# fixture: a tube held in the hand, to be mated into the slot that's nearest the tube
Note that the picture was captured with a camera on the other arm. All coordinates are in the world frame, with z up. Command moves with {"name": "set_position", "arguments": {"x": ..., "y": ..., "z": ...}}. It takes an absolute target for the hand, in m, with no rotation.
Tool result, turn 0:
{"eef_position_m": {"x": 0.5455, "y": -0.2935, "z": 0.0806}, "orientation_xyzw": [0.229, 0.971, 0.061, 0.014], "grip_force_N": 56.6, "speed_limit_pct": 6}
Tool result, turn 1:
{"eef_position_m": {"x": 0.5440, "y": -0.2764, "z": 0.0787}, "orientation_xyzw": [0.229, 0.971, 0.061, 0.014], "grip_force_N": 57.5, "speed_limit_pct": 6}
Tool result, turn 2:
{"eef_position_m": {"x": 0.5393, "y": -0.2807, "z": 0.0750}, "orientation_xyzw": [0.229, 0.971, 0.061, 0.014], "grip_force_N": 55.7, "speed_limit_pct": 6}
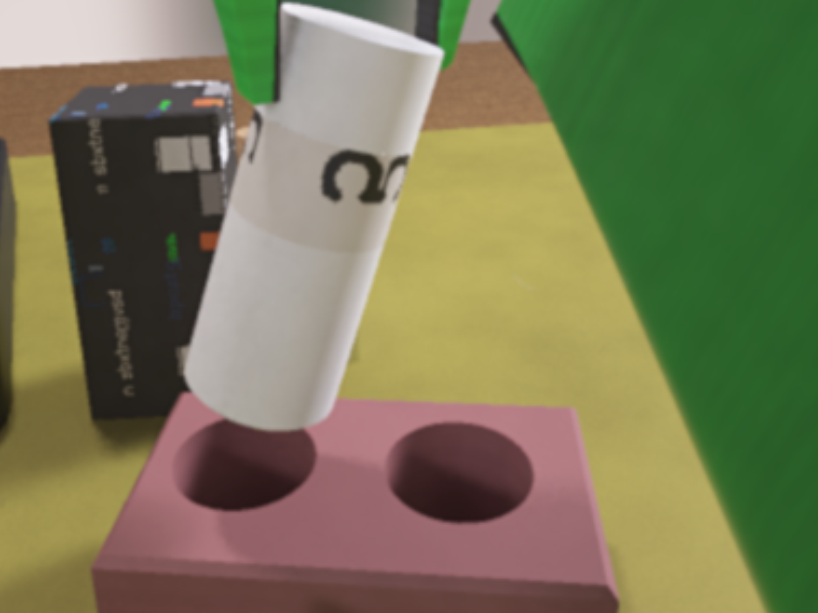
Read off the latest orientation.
[0.229, 0.971, 0.061, 0.014]

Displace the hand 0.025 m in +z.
{"name": "set_position", "arguments": {"x": 0.5393, "y": -0.2807, "z": 0.1000}}
